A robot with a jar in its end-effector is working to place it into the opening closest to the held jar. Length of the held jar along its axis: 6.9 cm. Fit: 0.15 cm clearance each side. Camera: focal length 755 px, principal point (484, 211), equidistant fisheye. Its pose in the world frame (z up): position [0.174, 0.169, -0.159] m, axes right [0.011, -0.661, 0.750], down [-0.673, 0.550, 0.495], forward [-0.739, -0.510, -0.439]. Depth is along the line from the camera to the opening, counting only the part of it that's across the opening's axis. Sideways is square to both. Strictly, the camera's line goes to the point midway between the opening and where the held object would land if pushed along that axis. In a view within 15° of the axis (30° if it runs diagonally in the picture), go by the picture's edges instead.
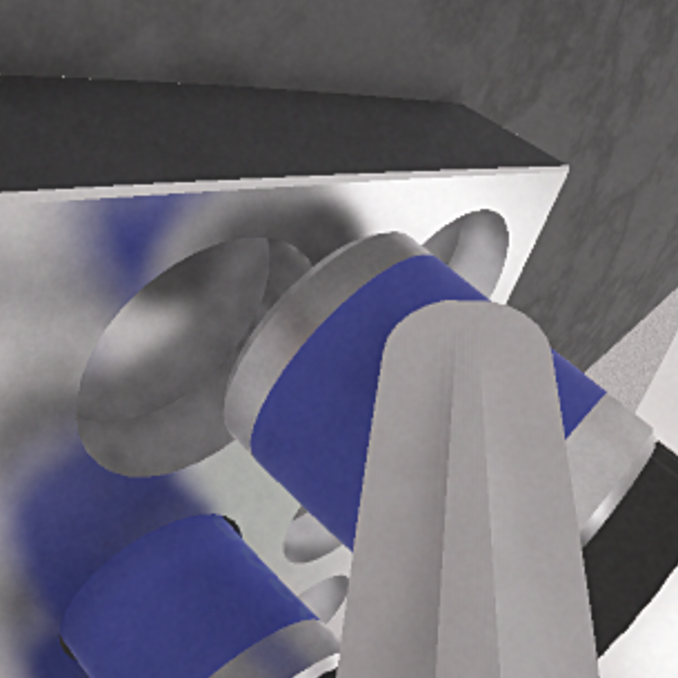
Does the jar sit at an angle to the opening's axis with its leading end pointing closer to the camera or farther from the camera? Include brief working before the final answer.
If it were straight, the jar would be seen about 60° from end-on
It's seen about 69° from end-on
Its back end leans 69 - 60 = 9° farther from the camera, so its leading end points closer to the camera
Final answer: Closer
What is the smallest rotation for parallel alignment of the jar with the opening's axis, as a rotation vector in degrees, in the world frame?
[-2, 9, 0]
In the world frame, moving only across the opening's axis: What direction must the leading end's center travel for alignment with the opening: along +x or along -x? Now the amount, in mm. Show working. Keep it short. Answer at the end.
Move down in the image ≈ 17.8 mm, along [-0.23, 0.97, 0.00]
Move farther from the camera ≈ -10.1 mm, along [-0.97, -0.23, 0.00]
x: 17.8 × -0.23 + -10.1 × -0.97 = 5.7 mm
Final answer: +x, 5.7 mm
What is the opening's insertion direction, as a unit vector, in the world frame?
[0.00, 0.00, -1.00]
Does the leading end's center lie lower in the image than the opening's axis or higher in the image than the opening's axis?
Higher
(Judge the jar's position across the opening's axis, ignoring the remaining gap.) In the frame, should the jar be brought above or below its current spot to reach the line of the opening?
Below
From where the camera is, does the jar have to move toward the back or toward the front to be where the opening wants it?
front
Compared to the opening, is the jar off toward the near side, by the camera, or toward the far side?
Toward the far side, 10.1 mm.
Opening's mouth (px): (207, 366)
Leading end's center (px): (318, 332)
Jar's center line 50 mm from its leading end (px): (536, 520)
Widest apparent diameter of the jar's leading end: 241 px
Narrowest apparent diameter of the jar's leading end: 90 px
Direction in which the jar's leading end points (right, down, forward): [-0.76, -0.58, 0.30]
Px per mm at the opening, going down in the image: 5.8
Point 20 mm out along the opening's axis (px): (281, 443)
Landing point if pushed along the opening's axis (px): (299, 316)
